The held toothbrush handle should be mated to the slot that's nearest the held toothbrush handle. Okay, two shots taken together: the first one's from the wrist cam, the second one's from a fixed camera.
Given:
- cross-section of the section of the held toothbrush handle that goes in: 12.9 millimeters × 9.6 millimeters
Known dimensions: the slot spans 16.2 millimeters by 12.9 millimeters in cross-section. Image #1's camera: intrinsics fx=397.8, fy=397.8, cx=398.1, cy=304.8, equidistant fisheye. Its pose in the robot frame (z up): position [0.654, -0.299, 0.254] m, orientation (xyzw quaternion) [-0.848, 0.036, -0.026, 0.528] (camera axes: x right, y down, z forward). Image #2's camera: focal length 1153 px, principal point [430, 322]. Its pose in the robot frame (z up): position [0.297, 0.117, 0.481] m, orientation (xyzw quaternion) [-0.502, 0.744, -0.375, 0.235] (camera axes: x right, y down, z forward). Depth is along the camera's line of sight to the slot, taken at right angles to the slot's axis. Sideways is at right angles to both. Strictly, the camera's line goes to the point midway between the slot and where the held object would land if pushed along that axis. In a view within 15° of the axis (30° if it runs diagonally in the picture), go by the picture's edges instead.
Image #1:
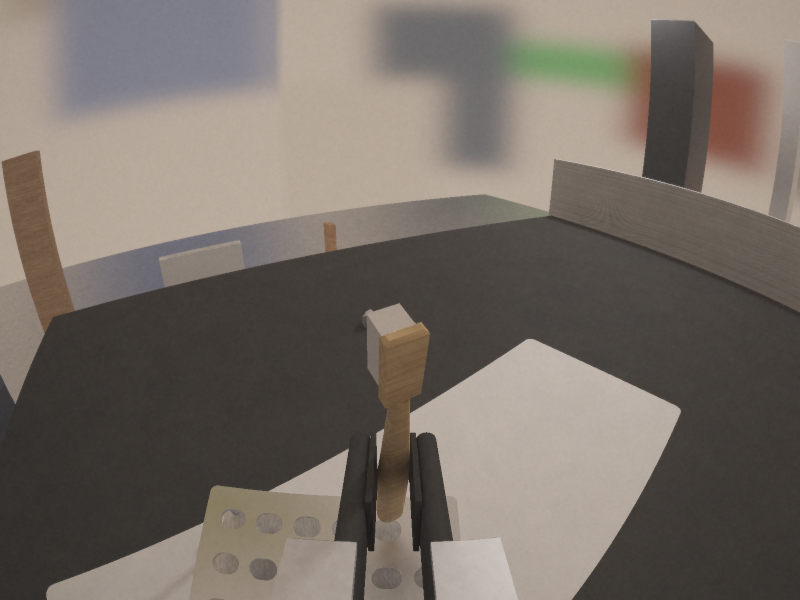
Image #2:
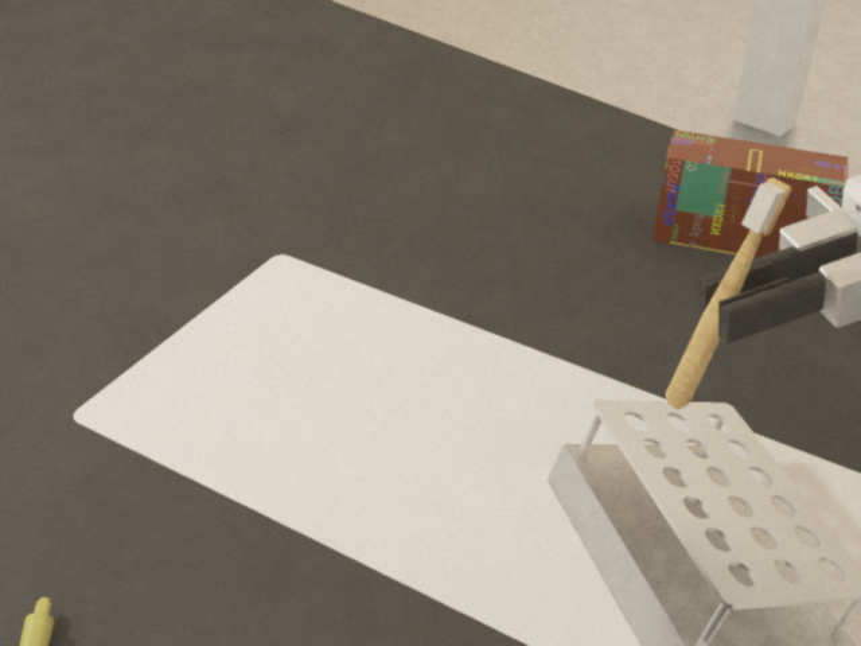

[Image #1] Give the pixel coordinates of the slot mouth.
[386, 530]
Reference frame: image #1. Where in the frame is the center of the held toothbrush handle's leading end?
[389, 514]
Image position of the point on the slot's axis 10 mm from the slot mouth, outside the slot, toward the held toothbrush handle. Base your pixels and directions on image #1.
[386, 525]
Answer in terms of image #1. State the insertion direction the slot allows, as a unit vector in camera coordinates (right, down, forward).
[-0.01, 0.74, 0.67]
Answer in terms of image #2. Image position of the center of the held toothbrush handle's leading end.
[674, 405]
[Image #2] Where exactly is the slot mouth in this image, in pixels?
[655, 448]
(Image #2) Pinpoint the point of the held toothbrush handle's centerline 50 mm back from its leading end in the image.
[711, 326]
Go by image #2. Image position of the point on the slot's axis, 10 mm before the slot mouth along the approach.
[662, 434]
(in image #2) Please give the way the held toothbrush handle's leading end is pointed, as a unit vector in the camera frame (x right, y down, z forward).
[-0.28, 0.83, 0.49]
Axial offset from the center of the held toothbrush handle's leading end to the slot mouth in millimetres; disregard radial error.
28.4 mm
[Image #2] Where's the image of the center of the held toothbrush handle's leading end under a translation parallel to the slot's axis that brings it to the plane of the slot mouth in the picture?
[653, 446]
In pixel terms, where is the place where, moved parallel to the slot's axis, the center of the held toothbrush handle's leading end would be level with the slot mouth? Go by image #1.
[390, 529]
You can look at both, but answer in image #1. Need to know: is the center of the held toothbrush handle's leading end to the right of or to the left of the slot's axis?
right
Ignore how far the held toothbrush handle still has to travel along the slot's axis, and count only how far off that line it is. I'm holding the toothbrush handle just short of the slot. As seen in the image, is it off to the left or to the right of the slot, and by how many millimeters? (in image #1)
To the right, 2.0 mm
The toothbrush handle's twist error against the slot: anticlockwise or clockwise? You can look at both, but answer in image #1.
The twist error is anticlockwise.
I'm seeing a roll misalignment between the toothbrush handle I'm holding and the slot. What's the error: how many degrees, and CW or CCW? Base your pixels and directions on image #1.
27.2° CCW
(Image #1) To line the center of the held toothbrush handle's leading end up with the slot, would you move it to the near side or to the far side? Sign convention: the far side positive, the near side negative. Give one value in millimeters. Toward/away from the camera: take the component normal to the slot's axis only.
-0.3
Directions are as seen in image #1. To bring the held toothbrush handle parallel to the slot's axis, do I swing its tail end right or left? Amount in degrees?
left, 1.9°
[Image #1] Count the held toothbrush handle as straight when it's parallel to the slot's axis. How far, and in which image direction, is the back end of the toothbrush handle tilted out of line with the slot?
1.9° to the right
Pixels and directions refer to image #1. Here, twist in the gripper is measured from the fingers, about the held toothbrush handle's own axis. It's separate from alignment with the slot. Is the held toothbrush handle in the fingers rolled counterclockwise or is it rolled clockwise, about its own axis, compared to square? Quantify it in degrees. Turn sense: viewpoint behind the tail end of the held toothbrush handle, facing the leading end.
counterclockwise, 27.2°
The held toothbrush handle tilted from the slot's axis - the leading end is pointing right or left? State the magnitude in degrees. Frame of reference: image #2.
right, 1.2°
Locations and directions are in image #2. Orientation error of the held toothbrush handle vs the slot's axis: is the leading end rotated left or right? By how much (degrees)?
right, 1.2°
